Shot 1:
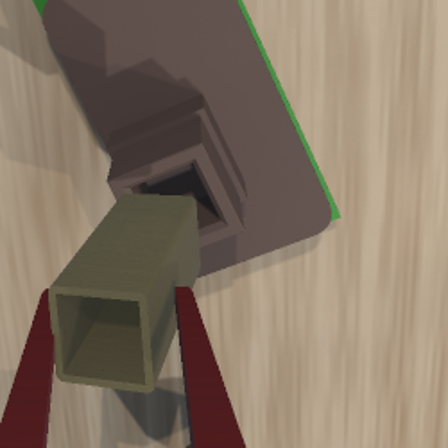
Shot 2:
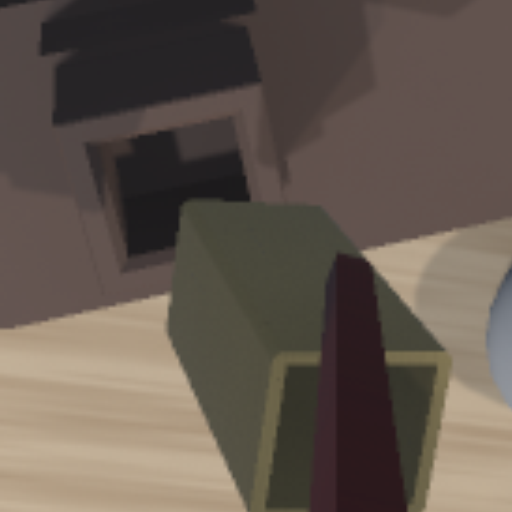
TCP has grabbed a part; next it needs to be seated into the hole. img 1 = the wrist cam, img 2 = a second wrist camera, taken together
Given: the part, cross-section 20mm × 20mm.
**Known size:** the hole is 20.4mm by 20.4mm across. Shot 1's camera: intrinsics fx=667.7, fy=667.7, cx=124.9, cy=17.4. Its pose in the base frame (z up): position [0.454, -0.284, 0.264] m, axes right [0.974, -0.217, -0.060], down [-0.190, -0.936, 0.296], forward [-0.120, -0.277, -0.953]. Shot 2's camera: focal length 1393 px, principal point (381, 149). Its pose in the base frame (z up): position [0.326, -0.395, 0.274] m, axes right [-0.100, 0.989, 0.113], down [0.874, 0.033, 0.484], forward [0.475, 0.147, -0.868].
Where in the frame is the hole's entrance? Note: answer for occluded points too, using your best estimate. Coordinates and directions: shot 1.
(175, 206)
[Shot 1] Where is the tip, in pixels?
(160, 232)
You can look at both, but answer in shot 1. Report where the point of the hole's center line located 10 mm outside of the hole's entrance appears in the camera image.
(174, 224)
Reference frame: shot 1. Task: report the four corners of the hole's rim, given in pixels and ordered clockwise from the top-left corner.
(129, 190), (192, 165), (221, 223), (159, 247)
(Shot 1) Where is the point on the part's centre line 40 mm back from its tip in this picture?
(110, 319)
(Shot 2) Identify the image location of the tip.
(246, 271)
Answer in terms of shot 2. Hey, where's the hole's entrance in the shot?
(179, 193)
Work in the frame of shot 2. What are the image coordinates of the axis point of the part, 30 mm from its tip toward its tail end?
(308, 368)
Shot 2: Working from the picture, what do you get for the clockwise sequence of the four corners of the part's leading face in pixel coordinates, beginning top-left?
(182, 199), (326, 205), (305, 340), (164, 339)
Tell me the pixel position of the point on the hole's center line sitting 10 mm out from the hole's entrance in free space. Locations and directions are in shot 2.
(184, 227)
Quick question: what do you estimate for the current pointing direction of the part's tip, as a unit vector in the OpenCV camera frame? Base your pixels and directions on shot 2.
[-0.33, -0.30, 0.90]
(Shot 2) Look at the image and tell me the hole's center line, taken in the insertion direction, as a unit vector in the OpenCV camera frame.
[-0.18, -0.47, 0.86]
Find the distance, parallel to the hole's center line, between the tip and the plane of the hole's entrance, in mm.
25.2 mm
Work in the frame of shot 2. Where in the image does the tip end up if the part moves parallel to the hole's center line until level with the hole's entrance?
(229, 180)
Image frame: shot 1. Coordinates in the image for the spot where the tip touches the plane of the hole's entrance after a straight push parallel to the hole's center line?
(163, 185)
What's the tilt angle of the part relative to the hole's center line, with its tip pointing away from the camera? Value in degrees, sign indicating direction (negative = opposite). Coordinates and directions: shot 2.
9
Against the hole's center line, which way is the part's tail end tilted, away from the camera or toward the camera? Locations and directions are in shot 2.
Toward
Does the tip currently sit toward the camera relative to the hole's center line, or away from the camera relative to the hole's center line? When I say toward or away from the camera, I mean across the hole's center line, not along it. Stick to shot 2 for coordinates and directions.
Toward
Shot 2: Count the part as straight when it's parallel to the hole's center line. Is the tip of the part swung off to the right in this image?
No.
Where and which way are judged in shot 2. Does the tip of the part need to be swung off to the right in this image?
Yes.
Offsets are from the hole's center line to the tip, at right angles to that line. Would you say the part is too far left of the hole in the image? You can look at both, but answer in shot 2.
No
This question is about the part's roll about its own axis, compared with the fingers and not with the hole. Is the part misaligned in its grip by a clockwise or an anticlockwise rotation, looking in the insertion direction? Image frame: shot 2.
Anticlockwise
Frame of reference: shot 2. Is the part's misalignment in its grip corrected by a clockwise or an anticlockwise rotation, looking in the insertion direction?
Clockwise
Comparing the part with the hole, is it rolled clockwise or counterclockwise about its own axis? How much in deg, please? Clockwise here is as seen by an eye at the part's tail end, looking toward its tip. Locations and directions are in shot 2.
Clockwise, 20°
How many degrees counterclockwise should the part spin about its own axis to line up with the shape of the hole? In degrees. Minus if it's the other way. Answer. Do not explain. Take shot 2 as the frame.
20
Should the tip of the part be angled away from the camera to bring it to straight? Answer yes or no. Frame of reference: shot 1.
no
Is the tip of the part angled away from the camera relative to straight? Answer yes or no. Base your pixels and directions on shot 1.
yes
